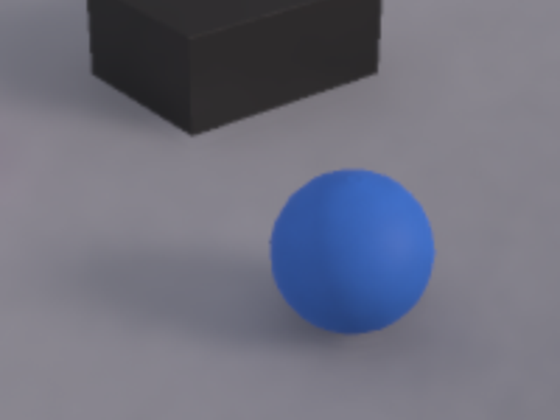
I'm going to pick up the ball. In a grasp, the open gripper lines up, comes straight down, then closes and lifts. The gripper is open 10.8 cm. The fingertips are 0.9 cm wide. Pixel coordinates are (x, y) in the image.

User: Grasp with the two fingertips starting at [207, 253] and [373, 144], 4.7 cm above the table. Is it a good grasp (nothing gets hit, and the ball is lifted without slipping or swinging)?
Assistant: No
